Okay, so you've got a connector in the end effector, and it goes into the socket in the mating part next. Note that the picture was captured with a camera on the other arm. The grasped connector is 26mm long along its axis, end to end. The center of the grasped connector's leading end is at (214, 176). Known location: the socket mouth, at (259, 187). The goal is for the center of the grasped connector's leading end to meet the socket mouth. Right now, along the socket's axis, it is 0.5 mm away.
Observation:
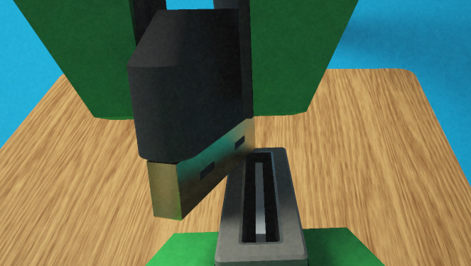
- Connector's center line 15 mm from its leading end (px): (208, 85)
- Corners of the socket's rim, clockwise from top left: (246, 152), (270, 152), (280, 241), (241, 243)
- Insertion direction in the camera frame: [0.02, 0.93, 0.36]
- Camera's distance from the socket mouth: 6.3 cm
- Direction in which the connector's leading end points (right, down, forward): [0.02, 0.94, 0.34]
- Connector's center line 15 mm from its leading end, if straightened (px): (208, 86)
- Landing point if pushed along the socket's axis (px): (214, 178)
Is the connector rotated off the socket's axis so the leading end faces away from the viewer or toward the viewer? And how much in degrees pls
Toward, 1 degree
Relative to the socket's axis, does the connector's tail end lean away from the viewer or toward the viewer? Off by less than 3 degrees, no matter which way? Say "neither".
neither
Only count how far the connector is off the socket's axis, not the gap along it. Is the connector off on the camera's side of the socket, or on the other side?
the other side
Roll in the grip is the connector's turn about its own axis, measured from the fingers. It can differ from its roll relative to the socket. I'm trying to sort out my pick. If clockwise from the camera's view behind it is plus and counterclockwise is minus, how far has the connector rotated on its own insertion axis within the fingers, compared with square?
19°
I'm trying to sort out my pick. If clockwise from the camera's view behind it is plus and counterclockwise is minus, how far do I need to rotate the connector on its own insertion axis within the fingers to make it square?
-19°
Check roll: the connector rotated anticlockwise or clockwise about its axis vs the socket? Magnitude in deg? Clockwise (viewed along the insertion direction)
Clockwise, 19 degrees
